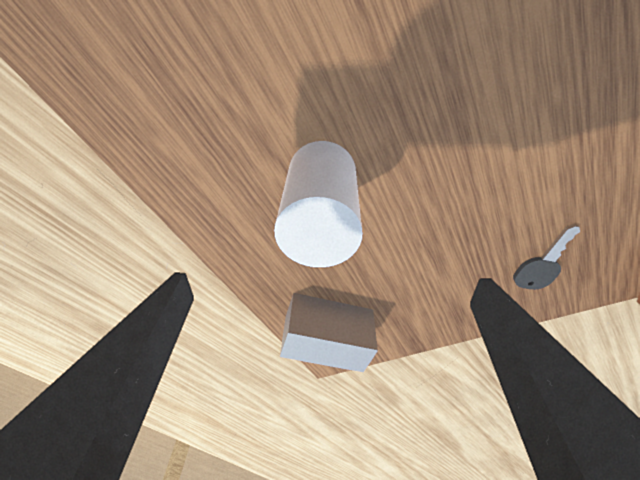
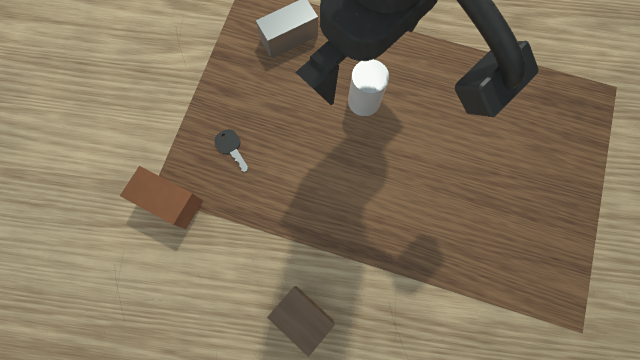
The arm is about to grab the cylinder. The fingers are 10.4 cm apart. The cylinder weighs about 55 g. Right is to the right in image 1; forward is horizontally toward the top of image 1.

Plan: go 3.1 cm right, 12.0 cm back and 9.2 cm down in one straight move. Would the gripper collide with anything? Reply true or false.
true
